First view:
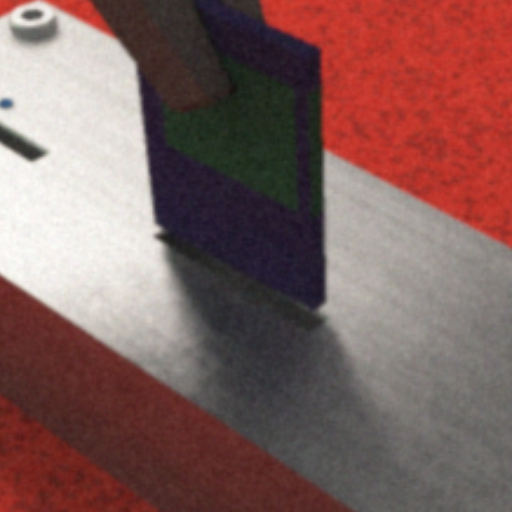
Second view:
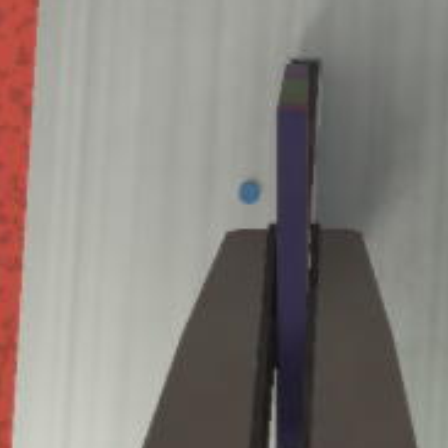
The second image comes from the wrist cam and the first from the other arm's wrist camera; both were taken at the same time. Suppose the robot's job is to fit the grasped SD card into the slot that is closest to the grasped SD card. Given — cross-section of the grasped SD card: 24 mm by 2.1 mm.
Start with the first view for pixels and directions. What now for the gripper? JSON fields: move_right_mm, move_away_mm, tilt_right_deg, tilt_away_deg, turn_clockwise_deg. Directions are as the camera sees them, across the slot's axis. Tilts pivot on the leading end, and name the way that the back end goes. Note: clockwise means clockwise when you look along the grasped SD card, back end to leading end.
{"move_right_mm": -0.1, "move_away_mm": 0.1, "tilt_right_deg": 1, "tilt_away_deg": 2, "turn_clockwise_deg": 3}
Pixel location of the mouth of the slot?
[238, 275]
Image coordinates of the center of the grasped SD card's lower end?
[238, 263]
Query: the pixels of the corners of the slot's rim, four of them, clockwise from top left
[155, 236], [172, 226], [325, 318], [309, 329]
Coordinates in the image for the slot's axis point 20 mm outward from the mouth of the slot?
[230, 122]
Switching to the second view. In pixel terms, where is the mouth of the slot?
[298, 195]
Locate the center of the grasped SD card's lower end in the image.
[297, 197]
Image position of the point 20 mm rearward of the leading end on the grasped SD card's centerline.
[294, 249]
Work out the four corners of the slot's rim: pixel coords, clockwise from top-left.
[291, 59], [319, 61], [304, 330], [276, 329]
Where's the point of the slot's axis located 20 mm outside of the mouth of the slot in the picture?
[284, 248]
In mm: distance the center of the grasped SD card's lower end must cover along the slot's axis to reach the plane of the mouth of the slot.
1.8 mm
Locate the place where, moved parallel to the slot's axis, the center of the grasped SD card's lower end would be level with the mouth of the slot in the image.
[298, 193]
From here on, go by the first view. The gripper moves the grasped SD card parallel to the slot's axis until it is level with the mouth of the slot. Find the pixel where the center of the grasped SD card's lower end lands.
[238, 276]
